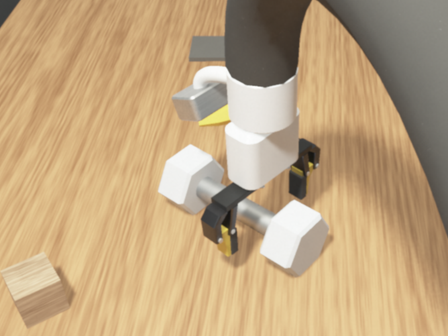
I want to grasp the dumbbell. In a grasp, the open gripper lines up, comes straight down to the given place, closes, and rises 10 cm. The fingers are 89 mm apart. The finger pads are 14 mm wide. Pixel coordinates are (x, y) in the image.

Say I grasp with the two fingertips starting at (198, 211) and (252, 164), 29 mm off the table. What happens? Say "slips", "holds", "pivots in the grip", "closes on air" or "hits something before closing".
pivots in the grip
